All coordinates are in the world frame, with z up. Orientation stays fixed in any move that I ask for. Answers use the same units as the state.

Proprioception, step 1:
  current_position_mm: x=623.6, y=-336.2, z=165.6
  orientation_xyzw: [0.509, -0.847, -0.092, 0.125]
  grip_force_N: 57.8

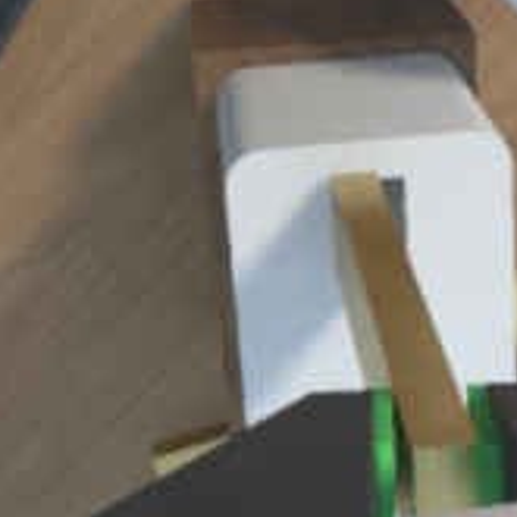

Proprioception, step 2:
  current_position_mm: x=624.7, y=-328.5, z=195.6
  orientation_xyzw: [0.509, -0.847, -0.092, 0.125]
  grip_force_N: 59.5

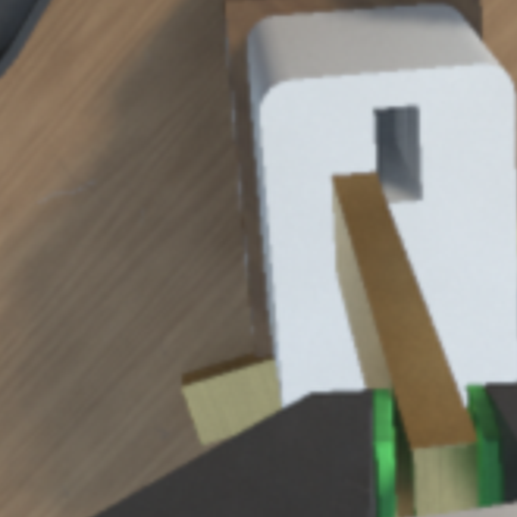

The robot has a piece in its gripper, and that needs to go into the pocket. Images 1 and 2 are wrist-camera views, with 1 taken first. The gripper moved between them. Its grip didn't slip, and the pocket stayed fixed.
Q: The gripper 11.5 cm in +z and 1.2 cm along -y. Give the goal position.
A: x=624.7, y=-340.5, z=310.6
